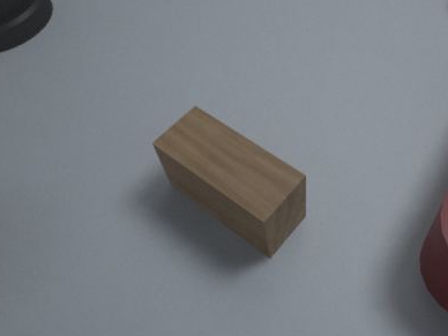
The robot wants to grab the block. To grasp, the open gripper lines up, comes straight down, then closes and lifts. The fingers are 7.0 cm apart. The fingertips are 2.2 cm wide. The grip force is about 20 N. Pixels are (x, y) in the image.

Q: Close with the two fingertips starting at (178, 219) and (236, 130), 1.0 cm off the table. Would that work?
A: Yes.
